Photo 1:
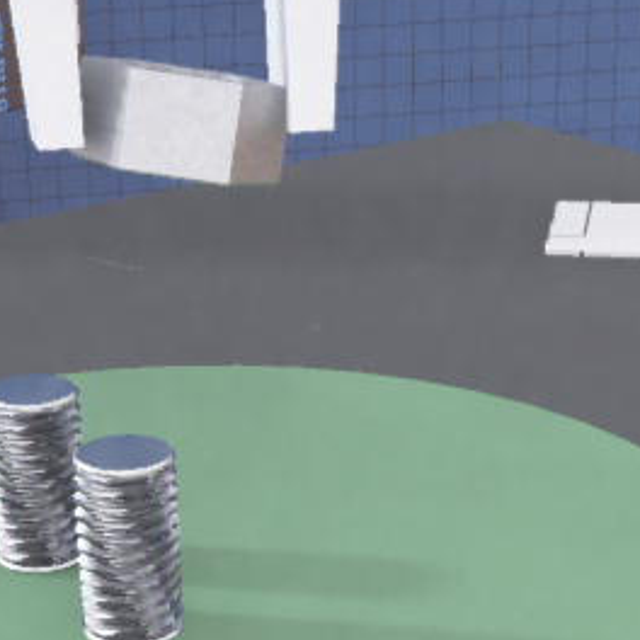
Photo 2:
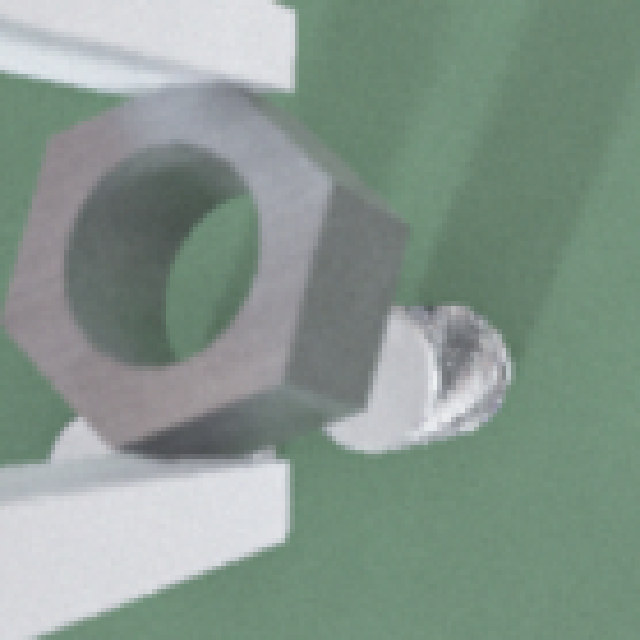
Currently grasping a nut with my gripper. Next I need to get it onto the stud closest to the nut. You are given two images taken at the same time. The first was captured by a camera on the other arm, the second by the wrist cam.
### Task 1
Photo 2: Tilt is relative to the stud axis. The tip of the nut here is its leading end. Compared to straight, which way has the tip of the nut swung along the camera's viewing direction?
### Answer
Toward the camera
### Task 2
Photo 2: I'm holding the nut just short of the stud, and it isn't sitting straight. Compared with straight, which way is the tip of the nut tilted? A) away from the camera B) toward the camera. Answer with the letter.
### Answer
B
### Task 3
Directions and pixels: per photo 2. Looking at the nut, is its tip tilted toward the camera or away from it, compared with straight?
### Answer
toward
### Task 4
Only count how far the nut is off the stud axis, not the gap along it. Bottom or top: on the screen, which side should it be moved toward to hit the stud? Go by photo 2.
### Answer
bottom
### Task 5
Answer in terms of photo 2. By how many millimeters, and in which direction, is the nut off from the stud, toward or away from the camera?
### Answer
5.1 mm toward the camera
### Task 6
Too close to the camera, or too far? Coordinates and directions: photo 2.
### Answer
Too close.
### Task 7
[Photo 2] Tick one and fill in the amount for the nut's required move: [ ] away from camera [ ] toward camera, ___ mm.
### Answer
Away from camera, 5.1 mm
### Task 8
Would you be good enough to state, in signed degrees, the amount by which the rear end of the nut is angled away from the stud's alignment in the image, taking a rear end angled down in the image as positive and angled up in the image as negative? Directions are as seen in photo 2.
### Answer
-12°
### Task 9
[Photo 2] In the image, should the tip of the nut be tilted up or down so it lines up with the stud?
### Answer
up
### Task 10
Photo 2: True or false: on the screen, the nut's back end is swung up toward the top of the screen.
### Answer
True
